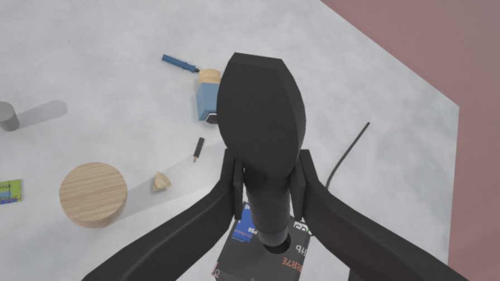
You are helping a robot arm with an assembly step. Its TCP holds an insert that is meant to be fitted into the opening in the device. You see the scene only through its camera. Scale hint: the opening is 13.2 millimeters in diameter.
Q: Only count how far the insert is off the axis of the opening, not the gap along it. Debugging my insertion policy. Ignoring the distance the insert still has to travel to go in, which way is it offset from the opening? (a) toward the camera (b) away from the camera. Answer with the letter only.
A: a
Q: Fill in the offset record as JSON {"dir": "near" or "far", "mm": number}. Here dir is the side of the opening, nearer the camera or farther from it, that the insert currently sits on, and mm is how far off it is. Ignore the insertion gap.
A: {"dir": "near", "mm": 1.2}
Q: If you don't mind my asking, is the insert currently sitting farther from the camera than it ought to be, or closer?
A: closer
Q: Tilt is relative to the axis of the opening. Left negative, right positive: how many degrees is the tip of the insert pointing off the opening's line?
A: 6°
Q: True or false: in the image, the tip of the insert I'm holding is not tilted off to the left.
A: True
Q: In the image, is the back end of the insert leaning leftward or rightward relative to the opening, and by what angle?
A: Leftward, 6°
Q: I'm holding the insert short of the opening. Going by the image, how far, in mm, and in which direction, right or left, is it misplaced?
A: 2.4 mm, left
